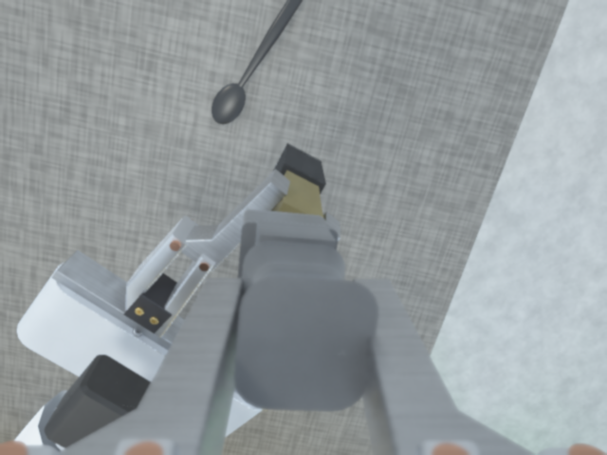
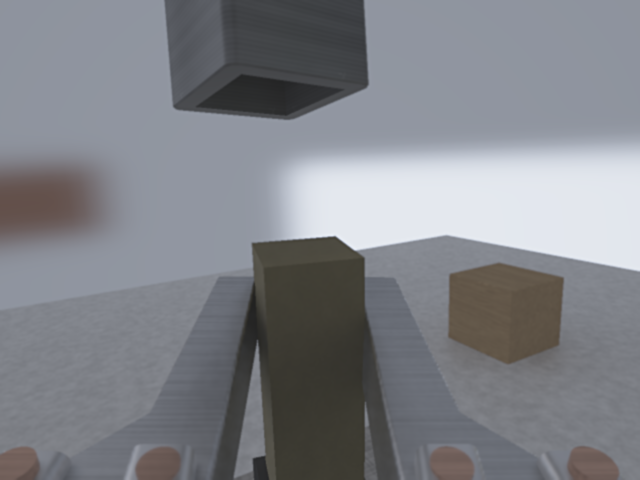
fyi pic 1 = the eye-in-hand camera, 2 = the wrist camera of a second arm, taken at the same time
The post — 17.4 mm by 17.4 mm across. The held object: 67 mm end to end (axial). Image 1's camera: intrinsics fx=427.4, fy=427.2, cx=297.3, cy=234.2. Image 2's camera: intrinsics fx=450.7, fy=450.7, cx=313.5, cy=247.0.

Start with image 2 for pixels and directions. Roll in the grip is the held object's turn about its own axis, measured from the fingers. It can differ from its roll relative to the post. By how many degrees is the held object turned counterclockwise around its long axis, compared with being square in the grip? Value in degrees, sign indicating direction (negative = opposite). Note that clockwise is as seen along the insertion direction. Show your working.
Across its leading end, its midline runs from [195, 89] to [327, 105]
Square in the fingers, that would run from [198, 87] to [323, 107]
So it's rolled about 6° clockwise
Final answer: -6
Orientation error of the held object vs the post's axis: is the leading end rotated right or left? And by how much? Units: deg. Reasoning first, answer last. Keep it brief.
Leading end at [267, 98]
10 mm back along its center line: [263, 38]
If it were straight, that would be at [264, 34]
The difference has a component of 1.4 px left
At about 6.01 px/mm, that's 1.4 / 6.01 = 0.2 mm
Its tail end leans asin(0.2 / 10) = 1° that way, so its leading end points right
Final answer: right, 1 degree
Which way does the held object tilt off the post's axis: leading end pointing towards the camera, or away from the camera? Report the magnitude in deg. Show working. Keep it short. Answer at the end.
Leading end at [267, 98]
10 mm back along its center line: [263, 38]
If it were straight, that would be at [264, 34]
The difference has a component of 2.5 px away from the camera
At about 1.22 px/mm, that's 2.5 / 1.22 = 2.0 mm
Its tail end leans asin(2.0 / 10) = 12° that way, so its leading end points towards the camera
Final answer: towards, 12 degrees
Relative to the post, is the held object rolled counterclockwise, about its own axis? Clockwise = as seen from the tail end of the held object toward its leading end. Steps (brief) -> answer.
Across its leading end, its midline runs from [195, 89] to [327, 105]
Matched to the post, that would run from [190, 98] to [339, 98]
So it's rolled about 21° counterclockwise
Final answer: yes
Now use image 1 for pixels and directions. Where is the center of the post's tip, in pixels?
[293, 231]
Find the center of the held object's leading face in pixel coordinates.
[280, 251]
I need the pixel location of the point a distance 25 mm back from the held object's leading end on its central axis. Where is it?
[286, 273]
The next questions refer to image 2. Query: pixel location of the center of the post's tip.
[303, 249]
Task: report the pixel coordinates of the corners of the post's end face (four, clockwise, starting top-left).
[251, 242], [335, 235], [364, 257], [263, 267]
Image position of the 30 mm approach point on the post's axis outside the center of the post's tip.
[297, 77]
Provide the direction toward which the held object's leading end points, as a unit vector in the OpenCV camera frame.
[0.06, 1.00, 0.05]
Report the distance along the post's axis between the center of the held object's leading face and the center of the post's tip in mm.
26.8 mm
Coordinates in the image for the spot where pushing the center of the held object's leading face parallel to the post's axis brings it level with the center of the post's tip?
[275, 249]
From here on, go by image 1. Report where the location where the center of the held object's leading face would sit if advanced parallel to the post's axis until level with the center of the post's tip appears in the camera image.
[283, 222]
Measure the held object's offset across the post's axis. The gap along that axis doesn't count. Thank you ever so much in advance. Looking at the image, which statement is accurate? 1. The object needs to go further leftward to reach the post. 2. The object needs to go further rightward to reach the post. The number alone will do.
2
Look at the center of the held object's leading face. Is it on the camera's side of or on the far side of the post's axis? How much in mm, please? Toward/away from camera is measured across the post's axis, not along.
camera's side, 3.5 mm
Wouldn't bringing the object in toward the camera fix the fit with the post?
No
